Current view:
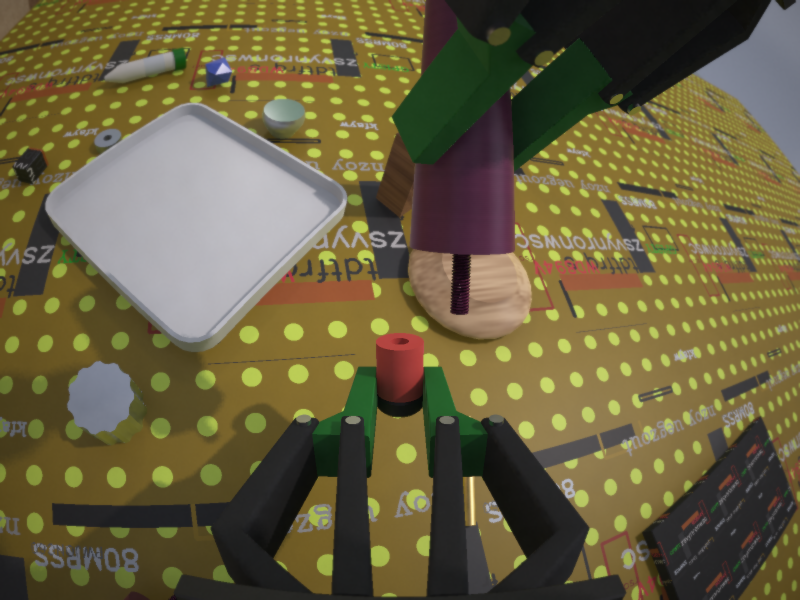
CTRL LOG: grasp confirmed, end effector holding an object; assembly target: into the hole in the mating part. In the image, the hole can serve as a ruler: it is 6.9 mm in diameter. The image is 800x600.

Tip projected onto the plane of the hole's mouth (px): (456, 368)

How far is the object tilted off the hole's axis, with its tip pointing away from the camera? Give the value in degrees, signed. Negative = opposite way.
-2
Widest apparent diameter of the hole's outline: 18 px
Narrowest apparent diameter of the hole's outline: 7 px
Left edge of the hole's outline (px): (390, 341)
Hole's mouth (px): (399, 341)
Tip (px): (459, 312)

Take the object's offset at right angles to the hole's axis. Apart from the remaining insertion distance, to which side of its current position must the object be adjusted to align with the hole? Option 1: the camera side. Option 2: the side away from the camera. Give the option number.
2

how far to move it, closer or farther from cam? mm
farther, 23.2 mm
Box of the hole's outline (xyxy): [390, 338, 409, 344]
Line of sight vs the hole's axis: 69 degrees
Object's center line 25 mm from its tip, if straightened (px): (461, 231)
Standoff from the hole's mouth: 18.9 mm
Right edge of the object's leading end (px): (468, 312)
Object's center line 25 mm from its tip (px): (462, 231)
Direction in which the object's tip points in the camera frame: [-0.01, 0.97, 0.24]
